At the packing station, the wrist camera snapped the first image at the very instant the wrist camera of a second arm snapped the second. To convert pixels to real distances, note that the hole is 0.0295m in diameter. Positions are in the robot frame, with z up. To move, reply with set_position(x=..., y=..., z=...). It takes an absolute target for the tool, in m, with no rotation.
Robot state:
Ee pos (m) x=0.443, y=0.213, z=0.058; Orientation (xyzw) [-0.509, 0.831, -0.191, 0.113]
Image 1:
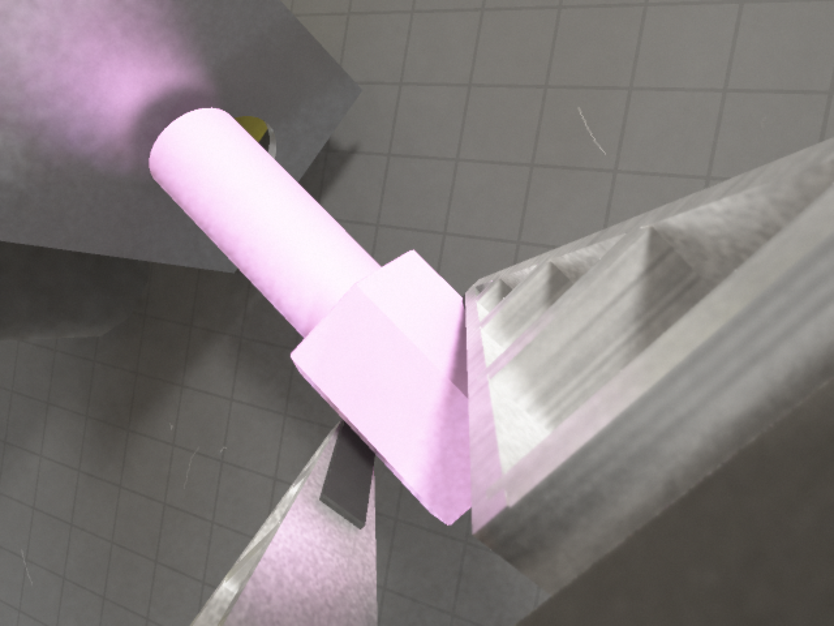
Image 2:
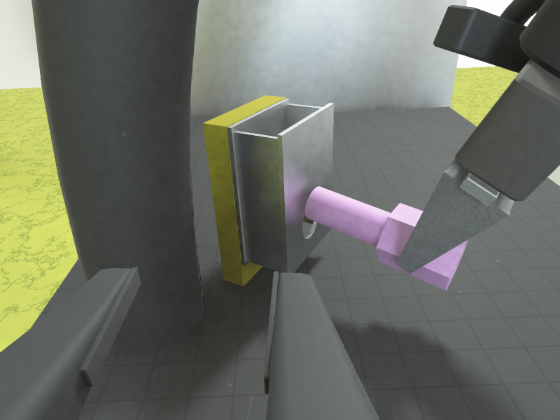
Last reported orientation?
[-0.509, 0.831, -0.191, 0.113]
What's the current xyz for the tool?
x=0.443, y=0.213, z=0.058
